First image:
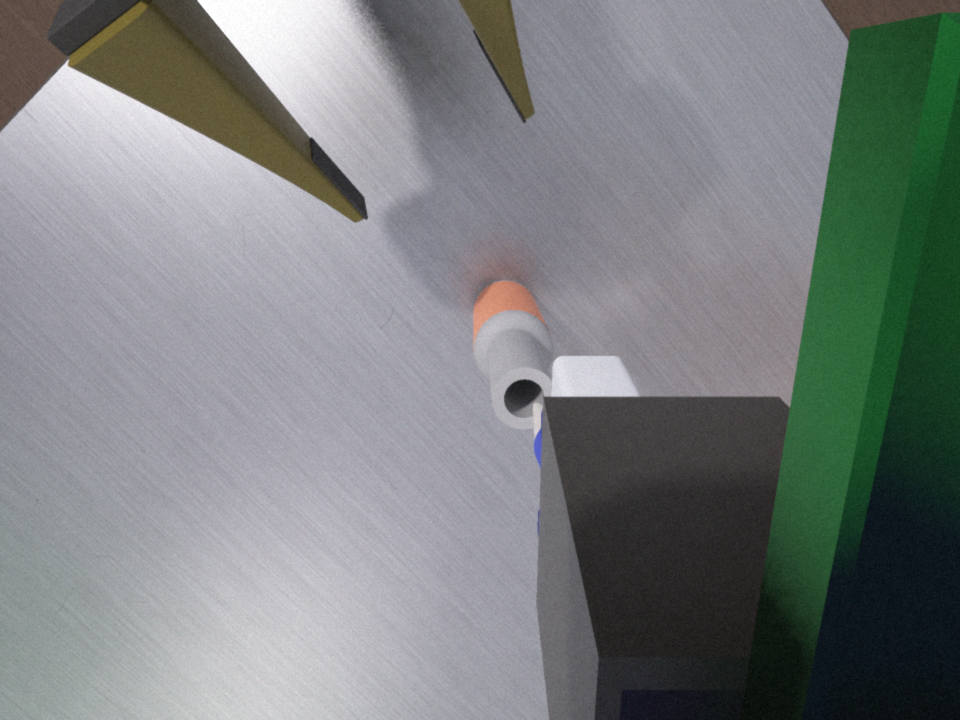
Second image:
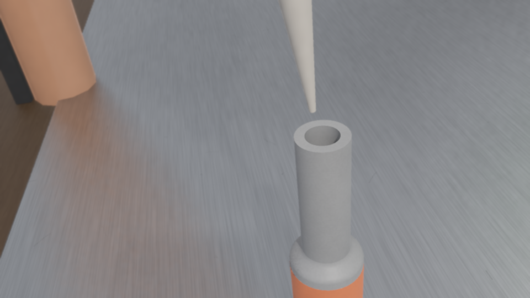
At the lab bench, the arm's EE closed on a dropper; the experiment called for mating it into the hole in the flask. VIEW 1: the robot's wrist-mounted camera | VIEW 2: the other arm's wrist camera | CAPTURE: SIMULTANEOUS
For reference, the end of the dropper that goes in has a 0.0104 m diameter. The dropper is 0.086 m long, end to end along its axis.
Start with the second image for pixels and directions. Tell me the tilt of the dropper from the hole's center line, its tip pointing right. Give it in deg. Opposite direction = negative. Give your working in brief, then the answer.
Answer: Tip at (312, 110)
30 mm back along its center line: (298, 22)
If it were straight, that would be at (308, 14)
The difference has a component of 9.7 px left
At about 3.8 px/mm, that's 9.7 / 3.8 = 2.6 mm
Its rear end leans asin(2.6 / 30) = 5° that way, so its tip points right
=> 5
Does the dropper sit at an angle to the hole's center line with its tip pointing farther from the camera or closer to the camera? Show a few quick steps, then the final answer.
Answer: If it were straight, the dropper would be seen about 59° from end-on
It's seen about 51° from end-on
Its rear end leans 59 - 51 = 8° closer to the camera, so its tip points farther from the camera
=> farther
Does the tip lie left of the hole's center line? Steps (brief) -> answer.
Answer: Tip at (312, 110), hole at (322, 135)
Gap along the axis ≈ 9.0 mm
Pushed straight in, it lands at (313, 134)
Its miss has a component of 8.8 px left
Scale that way ≈ 3.21 px/mm
Offset = 8.8 / 3.21 = 2.7 mm
=> yes
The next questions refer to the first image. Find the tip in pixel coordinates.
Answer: (536, 406)
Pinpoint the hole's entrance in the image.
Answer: (524, 398)
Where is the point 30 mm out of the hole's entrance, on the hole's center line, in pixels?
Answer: (532, 437)
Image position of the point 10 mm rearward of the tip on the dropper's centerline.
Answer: (540, 412)
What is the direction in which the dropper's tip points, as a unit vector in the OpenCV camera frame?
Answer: [-0.02, -0.10, 1.00]
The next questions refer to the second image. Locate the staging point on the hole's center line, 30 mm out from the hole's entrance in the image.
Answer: (319, 46)
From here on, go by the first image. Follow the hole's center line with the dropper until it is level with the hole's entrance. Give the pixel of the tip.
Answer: (533, 395)
